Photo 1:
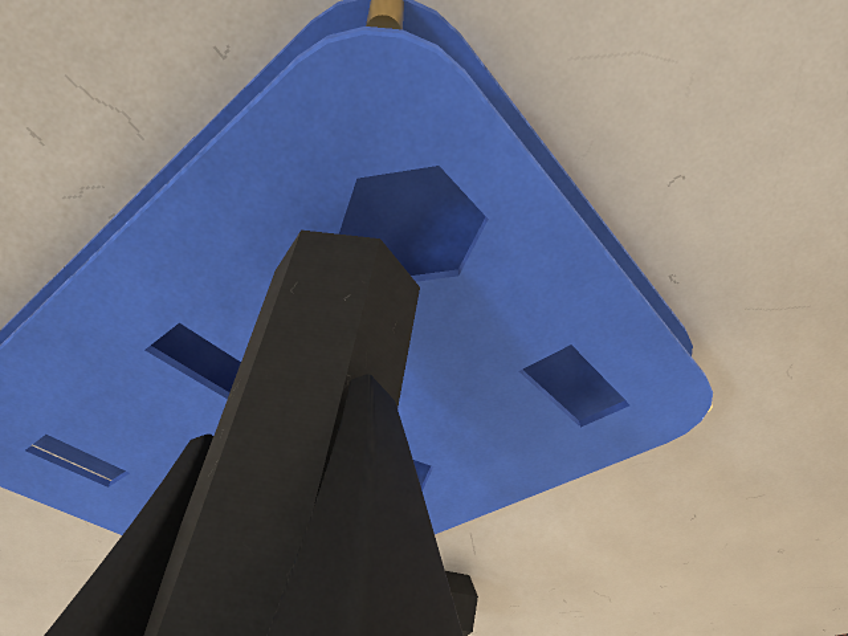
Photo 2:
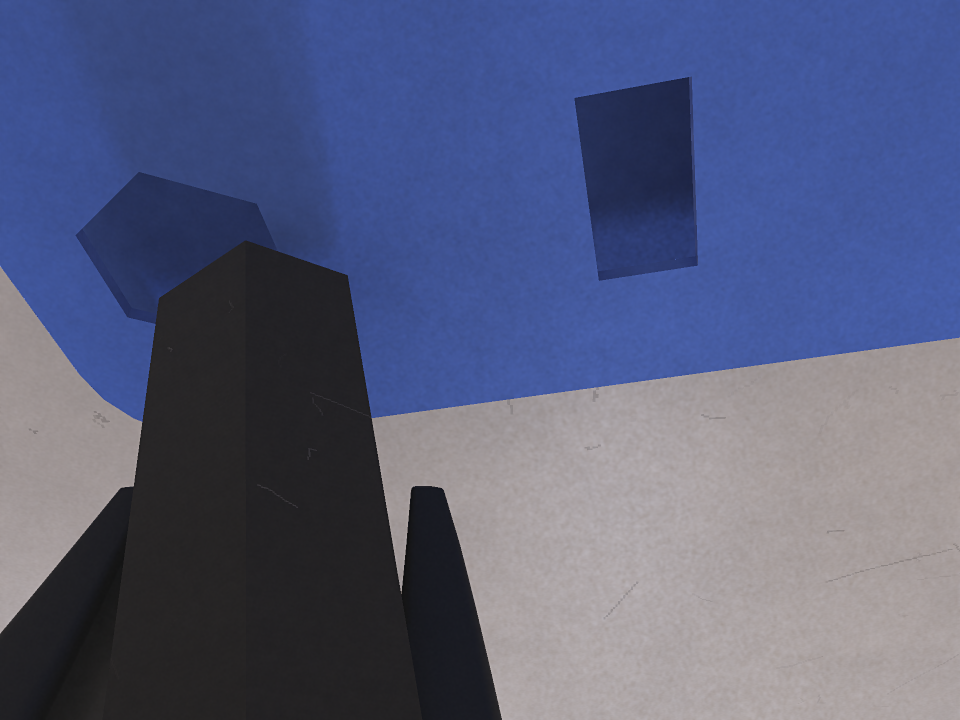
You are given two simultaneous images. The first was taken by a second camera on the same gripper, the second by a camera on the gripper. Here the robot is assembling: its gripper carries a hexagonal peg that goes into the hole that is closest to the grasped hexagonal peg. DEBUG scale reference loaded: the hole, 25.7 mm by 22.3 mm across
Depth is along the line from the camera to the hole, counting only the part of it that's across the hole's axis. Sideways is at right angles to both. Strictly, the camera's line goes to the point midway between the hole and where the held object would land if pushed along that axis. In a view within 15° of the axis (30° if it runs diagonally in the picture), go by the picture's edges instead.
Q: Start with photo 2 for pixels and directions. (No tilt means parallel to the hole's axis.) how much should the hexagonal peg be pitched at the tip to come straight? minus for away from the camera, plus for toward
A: +9.6°

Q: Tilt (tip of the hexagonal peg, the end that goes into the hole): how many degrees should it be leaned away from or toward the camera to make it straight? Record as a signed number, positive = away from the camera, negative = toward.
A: -9.6°

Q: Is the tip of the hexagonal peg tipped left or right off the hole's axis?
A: left

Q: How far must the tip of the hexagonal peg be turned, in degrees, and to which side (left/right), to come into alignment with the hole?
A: 8.7 degrees, right

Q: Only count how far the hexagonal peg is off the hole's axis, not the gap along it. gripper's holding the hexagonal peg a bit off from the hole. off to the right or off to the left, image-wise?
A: to the right

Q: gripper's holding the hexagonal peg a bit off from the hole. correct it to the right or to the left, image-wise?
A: to the left

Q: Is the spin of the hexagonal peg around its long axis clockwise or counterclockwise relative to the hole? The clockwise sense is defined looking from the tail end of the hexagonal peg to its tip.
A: clockwise

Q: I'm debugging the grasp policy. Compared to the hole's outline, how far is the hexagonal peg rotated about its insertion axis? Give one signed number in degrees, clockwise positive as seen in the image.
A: 11.3°
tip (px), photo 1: [347, 278]
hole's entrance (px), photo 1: [411, 230]
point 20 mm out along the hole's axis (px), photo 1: [409, 313]
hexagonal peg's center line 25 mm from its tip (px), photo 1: [307, 420]
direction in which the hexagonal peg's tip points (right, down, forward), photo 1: [0.14, -0.80, 0.58]
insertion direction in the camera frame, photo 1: [0.00, -0.69, 0.72]
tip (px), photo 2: [263, 329]
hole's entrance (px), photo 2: [188, 263]
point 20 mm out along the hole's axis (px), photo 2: [141, 382]
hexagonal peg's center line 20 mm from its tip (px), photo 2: [267, 450]
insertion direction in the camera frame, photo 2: [0.00, -0.69, 0.72]
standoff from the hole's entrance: 9.1 mm
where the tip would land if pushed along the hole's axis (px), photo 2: [277, 279]
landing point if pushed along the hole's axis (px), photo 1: [351, 244]

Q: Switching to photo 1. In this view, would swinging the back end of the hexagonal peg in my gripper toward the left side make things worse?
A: Yes

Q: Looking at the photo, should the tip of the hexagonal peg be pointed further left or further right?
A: It should be pointed further left.
